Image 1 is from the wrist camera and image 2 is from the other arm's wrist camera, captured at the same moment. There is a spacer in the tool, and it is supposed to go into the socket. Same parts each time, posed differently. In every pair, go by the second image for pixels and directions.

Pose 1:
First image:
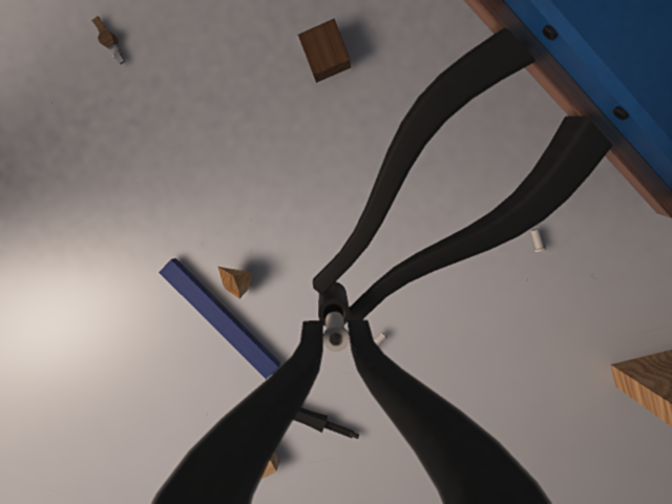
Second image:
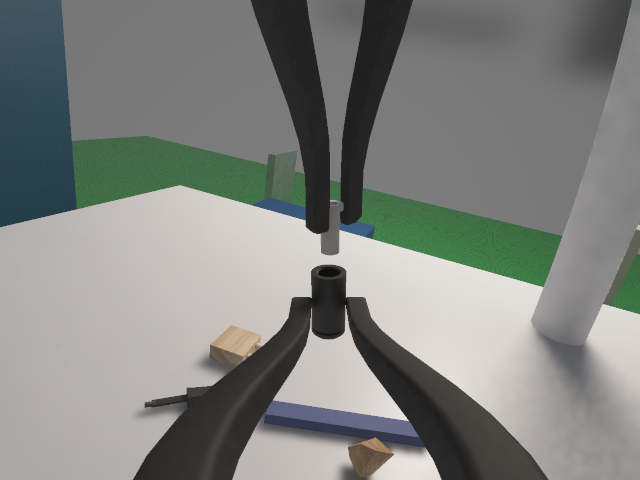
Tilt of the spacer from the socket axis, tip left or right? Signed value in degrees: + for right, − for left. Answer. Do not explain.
0

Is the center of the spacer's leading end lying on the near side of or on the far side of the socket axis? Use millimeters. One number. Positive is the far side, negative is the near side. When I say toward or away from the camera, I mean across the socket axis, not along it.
-0.4

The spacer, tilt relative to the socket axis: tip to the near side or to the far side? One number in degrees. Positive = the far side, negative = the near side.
0

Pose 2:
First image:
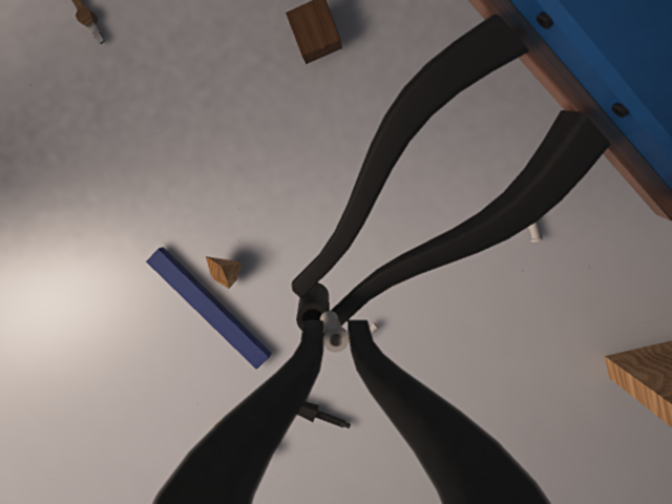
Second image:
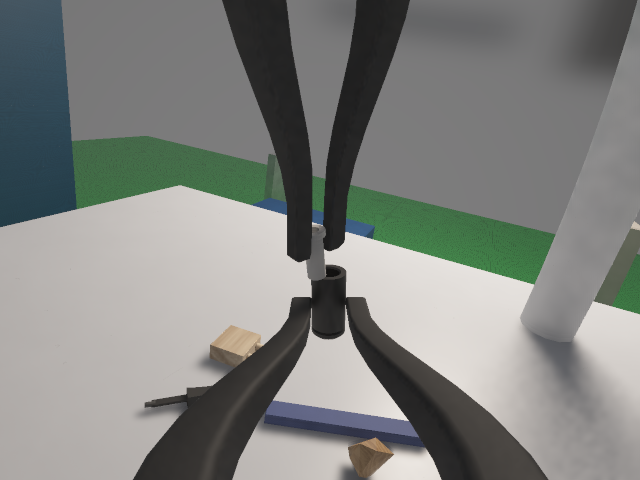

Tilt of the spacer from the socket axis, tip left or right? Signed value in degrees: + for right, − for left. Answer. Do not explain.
5

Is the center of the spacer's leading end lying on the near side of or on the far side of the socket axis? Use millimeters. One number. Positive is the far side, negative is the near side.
-4.2

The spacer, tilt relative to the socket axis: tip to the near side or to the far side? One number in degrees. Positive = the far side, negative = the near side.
5

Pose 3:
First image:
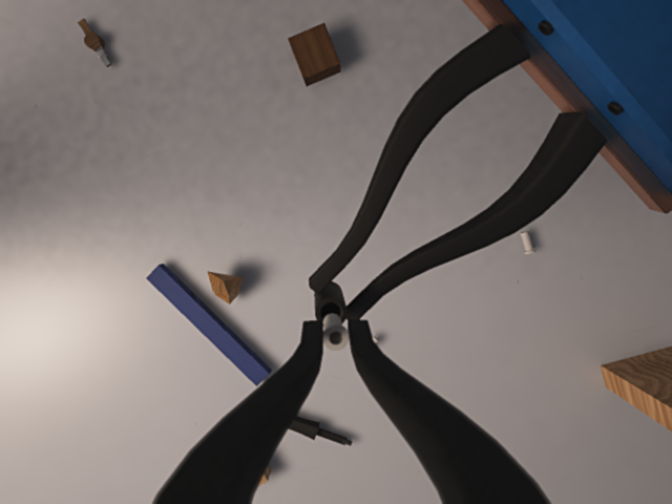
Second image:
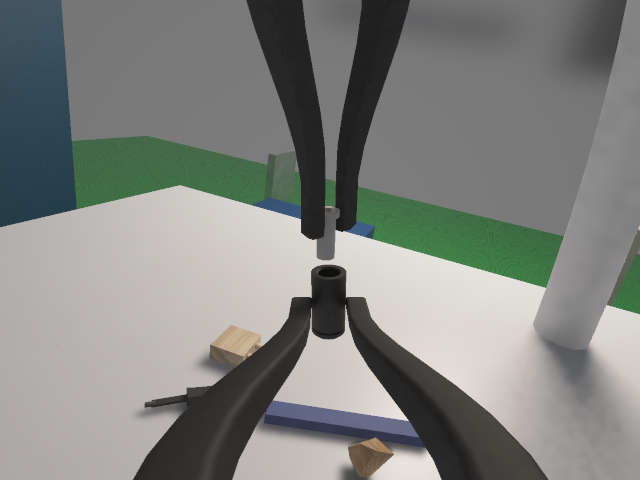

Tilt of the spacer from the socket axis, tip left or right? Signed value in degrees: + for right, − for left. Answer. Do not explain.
-1

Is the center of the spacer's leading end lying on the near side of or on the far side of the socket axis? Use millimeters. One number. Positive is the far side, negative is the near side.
1.1

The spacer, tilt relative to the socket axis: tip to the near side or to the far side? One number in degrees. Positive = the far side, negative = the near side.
3

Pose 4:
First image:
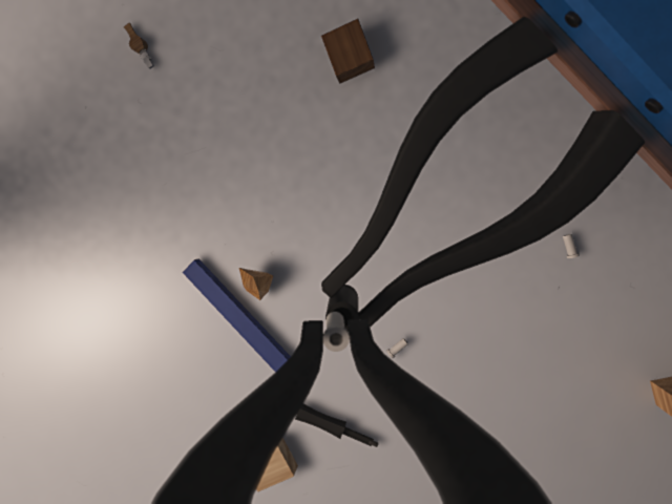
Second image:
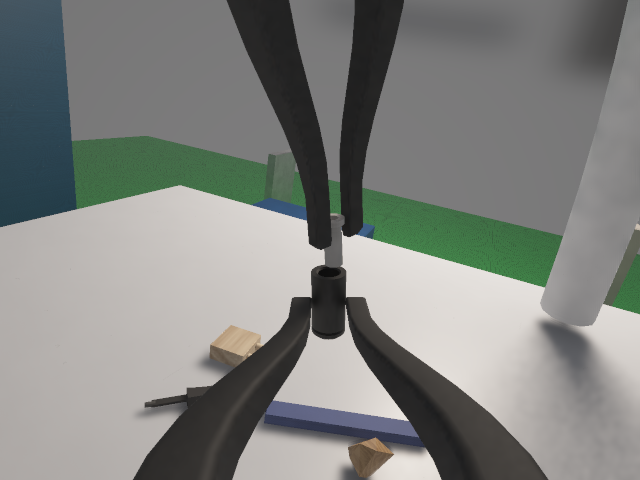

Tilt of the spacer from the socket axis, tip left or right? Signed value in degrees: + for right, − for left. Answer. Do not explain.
3

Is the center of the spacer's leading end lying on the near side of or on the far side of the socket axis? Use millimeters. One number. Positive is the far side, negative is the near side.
1.8

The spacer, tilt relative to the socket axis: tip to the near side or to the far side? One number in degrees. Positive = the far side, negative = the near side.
3
